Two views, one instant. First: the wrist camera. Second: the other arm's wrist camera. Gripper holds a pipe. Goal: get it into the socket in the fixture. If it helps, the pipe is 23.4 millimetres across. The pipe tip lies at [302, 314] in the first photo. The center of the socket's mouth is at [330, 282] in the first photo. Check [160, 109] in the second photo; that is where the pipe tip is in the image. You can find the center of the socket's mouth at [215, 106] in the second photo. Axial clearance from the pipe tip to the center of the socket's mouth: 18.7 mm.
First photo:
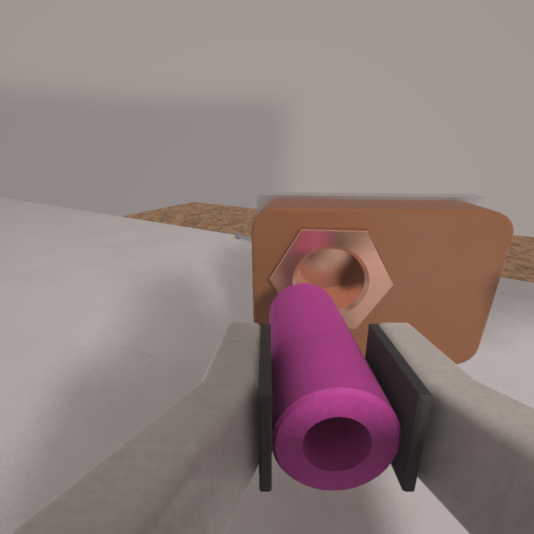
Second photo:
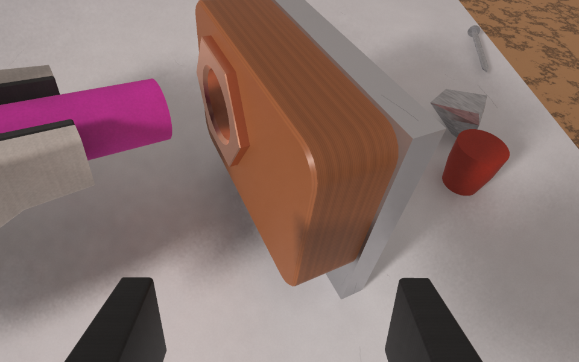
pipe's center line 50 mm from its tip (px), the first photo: [333, 433]
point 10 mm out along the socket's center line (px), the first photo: [332, 293]
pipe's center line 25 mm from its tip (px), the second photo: [89, 124]
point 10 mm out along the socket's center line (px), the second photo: [189, 111]
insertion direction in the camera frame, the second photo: [0.89, -0.28, 0.35]
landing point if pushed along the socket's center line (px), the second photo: [207, 99]
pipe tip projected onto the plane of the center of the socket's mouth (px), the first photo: [303, 291]

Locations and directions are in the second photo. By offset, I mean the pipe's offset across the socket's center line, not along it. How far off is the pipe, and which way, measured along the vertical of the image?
2.9 mm toward the top

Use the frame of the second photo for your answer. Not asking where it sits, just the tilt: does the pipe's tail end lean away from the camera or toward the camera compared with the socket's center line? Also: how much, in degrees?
toward, 8 degrees

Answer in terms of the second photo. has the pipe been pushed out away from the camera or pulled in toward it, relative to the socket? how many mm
pushed out away from the camera, 11.1 mm

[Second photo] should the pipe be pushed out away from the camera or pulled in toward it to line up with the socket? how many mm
pulled in toward the camera, 11.1 mm
